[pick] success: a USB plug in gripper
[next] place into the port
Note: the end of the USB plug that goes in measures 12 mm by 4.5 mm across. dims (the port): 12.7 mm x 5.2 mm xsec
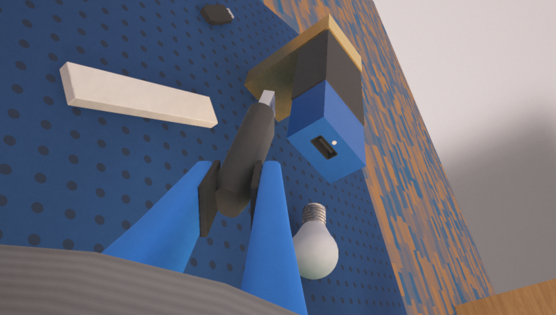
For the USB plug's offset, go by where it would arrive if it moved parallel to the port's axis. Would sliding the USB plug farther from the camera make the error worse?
No
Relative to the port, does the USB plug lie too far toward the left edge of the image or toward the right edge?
It lies too far toward the left edge.
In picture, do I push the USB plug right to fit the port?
Yes
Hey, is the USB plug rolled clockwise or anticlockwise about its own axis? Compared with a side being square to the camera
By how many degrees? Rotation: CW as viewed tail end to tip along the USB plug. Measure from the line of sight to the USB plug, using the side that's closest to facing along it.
20° anticlockwise
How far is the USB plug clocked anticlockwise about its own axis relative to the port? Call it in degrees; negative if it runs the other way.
-39
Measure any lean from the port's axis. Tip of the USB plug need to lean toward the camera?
No
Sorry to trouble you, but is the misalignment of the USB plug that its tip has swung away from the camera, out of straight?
No
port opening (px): [324, 147]
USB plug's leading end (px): [269, 102]
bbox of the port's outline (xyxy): [311, 135, 337, 159]
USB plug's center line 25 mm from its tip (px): [252, 143]
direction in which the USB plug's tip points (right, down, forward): [0.23, -0.67, 0.70]
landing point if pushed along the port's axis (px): [271, 93]
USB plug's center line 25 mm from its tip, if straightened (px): [261, 141]
